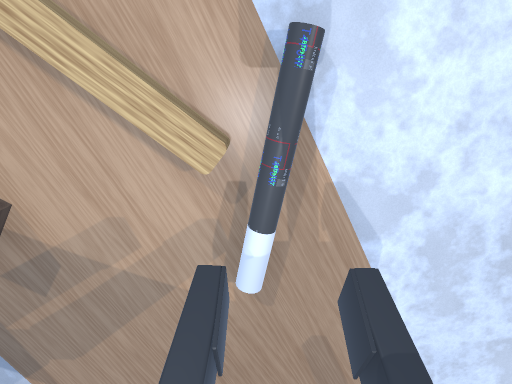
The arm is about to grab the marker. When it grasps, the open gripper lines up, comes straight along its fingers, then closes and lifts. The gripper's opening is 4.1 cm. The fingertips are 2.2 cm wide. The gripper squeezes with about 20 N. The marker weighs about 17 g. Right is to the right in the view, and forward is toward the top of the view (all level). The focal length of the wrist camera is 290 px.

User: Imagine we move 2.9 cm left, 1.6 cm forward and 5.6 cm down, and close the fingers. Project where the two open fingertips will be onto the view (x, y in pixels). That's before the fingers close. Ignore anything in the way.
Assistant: [182, 188] and [261, 189]

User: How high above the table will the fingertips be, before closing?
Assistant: 1.2 cm

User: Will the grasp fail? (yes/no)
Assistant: yes

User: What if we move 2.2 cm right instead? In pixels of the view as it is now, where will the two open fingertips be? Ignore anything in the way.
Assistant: [288, 284] and [404, 286]

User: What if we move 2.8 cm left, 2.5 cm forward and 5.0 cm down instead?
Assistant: [180, 173] and [264, 174]

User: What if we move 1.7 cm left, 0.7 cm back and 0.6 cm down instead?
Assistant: [187, 287] and [293, 289]
